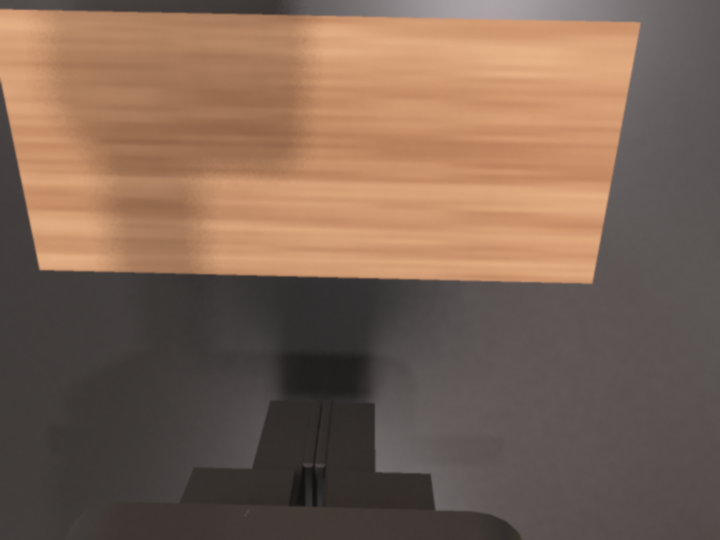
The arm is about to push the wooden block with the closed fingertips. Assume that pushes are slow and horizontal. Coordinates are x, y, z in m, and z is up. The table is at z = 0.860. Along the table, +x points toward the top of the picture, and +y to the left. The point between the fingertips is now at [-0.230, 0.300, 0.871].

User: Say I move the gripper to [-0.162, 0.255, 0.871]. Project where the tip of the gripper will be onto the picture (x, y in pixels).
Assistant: [531, 169]

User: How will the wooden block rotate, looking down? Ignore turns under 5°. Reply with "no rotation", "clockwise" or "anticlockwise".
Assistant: anticlockwise
